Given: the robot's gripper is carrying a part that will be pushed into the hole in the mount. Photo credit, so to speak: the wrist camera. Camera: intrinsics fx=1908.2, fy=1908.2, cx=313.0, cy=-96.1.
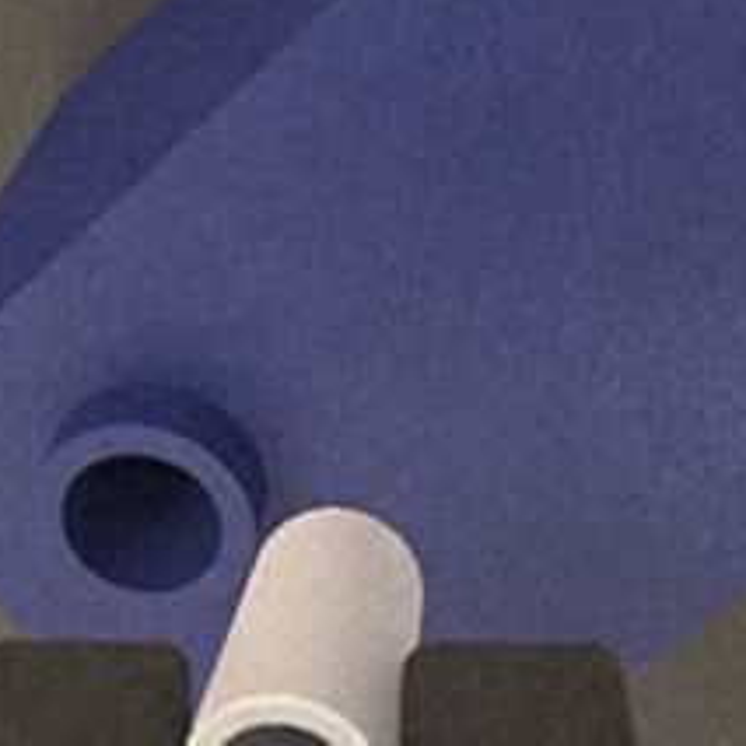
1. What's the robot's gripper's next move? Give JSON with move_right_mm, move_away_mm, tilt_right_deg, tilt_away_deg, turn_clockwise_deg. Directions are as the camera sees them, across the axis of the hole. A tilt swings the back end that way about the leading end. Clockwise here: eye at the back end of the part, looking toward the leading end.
{"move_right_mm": -8.7, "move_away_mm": 6.5, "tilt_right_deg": 3, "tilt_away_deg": 15, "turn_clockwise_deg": 0}

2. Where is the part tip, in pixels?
(337, 592)

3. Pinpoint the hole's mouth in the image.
(141, 524)

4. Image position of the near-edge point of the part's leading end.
(360, 512)

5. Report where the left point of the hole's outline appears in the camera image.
(61, 501)

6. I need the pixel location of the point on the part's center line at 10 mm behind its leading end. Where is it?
(304, 714)

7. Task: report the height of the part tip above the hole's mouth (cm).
0.9 cm

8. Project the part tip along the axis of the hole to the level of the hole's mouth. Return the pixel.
(361, 460)

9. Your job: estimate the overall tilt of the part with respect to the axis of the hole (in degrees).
15 degrees
